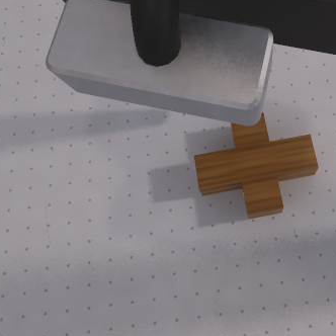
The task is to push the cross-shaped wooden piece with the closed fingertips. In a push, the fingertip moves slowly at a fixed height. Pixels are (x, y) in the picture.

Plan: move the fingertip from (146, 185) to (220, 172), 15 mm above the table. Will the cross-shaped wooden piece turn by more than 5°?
No.
